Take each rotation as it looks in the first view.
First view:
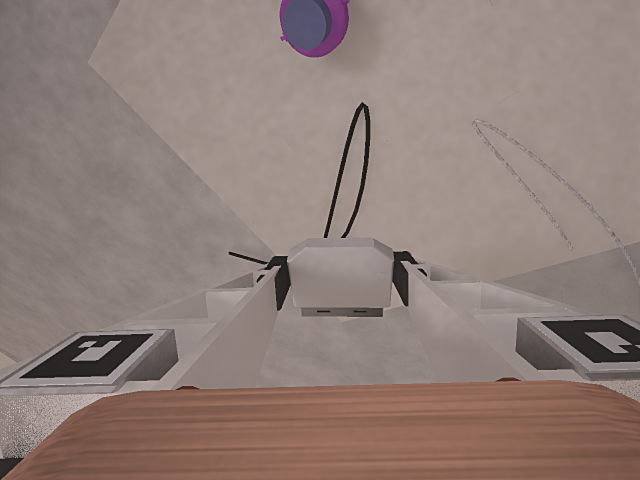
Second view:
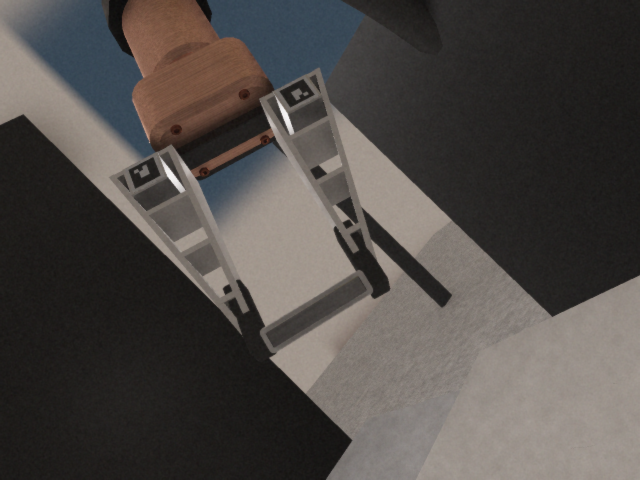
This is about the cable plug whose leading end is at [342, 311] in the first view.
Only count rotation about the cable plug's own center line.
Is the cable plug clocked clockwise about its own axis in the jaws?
yes
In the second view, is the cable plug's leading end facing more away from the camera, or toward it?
toward
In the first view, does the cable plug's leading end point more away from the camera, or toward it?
away
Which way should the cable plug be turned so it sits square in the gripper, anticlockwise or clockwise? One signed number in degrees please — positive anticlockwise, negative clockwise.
3
